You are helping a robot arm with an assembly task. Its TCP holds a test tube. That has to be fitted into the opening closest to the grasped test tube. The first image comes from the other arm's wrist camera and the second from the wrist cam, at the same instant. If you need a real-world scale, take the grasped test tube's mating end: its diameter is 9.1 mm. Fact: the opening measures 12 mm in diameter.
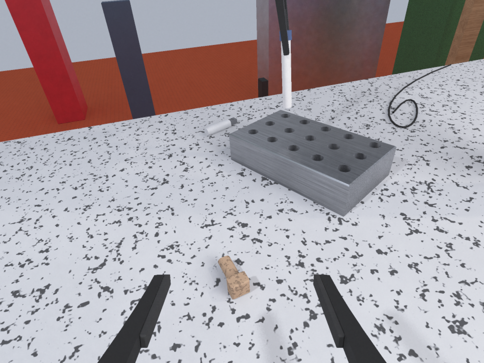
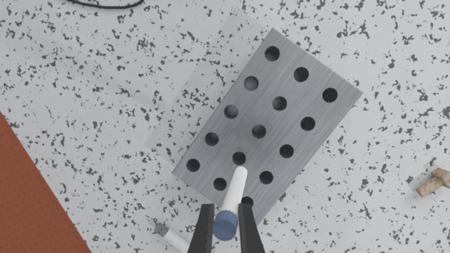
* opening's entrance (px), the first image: (289, 130)
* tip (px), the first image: (287, 107)
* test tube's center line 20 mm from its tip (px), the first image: (286, 87)
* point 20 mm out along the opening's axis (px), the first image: (289, 113)
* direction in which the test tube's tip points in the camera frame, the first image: [0.10, 0.87, 0.49]
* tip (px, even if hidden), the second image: (241, 171)
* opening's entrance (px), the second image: (239, 158)
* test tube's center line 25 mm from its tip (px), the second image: (236, 186)
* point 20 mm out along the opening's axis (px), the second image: (238, 165)
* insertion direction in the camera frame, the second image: [0.07, -0.14, 0.99]
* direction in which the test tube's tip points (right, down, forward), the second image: [0.17, -0.20, 0.97]
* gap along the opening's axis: 27.7 mm
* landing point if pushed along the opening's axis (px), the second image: (241, 161)
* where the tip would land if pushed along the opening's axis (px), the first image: (286, 131)
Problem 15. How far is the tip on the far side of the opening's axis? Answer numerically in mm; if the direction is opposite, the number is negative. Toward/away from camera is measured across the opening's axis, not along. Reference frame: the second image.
+2.6
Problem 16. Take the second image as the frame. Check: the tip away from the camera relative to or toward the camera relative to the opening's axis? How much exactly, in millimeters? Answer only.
away, 2.6 mm
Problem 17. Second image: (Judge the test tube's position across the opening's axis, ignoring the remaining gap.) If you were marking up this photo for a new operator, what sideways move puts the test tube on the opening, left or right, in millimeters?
Left, 2.4 mm
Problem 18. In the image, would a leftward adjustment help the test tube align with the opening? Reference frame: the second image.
Yes
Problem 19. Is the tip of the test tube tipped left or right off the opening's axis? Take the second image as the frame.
right
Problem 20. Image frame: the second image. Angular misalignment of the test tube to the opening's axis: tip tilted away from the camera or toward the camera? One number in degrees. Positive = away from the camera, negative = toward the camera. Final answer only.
-4
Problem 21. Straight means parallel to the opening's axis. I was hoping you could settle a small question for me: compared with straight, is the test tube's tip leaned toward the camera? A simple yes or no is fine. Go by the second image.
Yes
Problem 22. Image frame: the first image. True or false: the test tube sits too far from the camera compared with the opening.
False
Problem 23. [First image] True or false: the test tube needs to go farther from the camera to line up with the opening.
True
